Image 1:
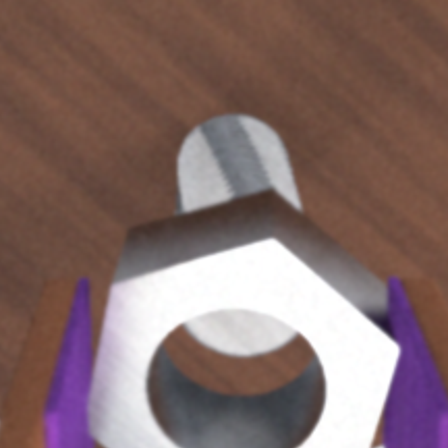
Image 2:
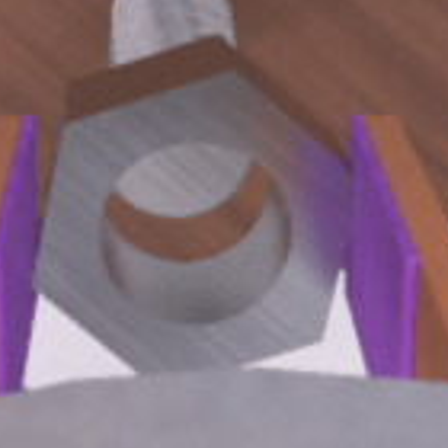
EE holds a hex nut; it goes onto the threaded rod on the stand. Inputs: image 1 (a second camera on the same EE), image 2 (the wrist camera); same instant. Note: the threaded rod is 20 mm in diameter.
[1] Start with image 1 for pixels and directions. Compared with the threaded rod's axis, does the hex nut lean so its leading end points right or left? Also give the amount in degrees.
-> 3 degrees right

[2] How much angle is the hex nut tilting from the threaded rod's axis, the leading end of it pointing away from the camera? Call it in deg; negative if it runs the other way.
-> -3

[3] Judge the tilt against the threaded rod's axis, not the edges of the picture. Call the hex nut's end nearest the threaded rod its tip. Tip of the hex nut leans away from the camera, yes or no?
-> No

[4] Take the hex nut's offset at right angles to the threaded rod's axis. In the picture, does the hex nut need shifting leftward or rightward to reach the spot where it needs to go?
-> It needs shifting rightward.

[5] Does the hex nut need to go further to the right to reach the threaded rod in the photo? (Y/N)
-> Y

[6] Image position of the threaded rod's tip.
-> [243, 291]

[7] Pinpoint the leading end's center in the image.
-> [240, 322]

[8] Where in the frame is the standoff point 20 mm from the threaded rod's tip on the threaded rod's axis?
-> [249, 352]

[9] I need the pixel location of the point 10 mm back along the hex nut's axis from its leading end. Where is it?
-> [237, 360]

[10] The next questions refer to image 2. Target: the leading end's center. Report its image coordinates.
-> [183, 180]

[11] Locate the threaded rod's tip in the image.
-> [176, 149]

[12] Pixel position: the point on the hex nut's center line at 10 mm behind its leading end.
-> [190, 211]

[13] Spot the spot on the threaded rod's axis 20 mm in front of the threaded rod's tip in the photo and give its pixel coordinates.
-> [178, 216]

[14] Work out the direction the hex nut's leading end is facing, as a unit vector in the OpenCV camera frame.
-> [0.01, -0.19, 0.98]

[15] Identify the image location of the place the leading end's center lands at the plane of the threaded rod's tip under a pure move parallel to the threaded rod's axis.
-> [182, 148]

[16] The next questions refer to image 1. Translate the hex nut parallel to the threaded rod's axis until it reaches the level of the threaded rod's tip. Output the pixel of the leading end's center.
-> [237, 292]
